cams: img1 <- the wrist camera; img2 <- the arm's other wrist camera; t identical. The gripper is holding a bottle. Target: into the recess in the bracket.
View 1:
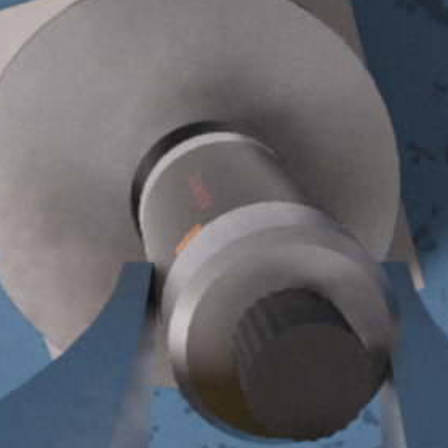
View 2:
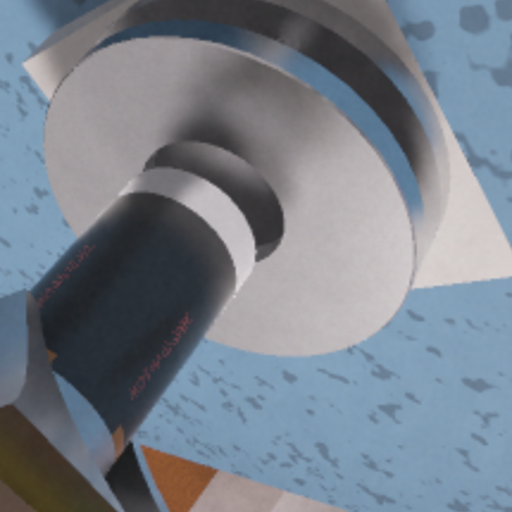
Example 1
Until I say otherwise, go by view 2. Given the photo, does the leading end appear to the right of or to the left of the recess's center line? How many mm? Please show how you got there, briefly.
Leading end at (190, 227), recess at (210, 206)
Gap along the axis ≈ 7.8 mm
Pushed straight in, it lands at (207, 203)
Its miss has a component of 4.7 px left
Scale that way ≈ 4.65 px/mm
Offset = 4.7 / 4.65 = 1.0 mm
=> Left, 1.0 mm

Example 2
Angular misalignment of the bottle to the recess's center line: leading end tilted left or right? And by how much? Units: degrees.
Right, 4°

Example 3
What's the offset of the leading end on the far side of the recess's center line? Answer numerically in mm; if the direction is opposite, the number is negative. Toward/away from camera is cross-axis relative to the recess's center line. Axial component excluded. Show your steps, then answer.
View 2: leading end at (190, 227), recess at (210, 206)
View 1: leading end at (219, 209), recess at (213, 202)
Let g be the gap along the axis, d the offset away from view 2's camera, and s the offset to the right in view 2
s ≈ -1.0 mm
In view 2 it looks 5.7 mm out along the axis: 0.76 g + 0.65 d = 5.7
In view 1 it looks 1.7 mm out along the axis: 0.26 g - 0.76 d + 0.59 s = 1.7
Solving: g = 7.8 mm, d = -0.3 mm
=> -0.3

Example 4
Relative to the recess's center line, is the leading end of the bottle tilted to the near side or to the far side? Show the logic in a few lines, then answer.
If it were straight, the bottle would be seen about 51° from end-on
It's seen about 49° from end-on
Its tail end leans 51 - 49 = 2° to the near side, so its leading end points to the far side
=> Far side

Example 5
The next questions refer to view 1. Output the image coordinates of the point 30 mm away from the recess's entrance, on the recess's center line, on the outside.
(220, 246)

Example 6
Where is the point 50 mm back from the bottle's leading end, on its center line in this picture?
(264, 295)

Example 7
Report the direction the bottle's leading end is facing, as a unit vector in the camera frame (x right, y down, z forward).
[-0.20, -0.31, 0.93]

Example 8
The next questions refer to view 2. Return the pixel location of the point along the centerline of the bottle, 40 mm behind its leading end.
(86, 354)

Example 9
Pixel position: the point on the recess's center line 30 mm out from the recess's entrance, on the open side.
(143, 304)

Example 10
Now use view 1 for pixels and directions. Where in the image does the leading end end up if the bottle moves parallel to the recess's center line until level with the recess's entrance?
(217, 199)
